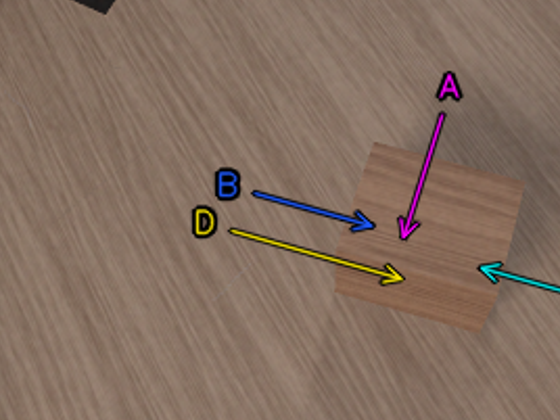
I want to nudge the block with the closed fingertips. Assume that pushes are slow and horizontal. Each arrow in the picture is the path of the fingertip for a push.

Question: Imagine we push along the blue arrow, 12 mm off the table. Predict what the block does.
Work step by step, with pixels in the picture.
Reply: The push goes from (254, 193) to (371, 225).
In the picture, it goes mostly right.
The center of mass is at (427, 238).
The push's line passes through the center of mass.
Pushing right, through the center of mass, slides it with almost no turn.
Answer: It slides along with almost no turn.
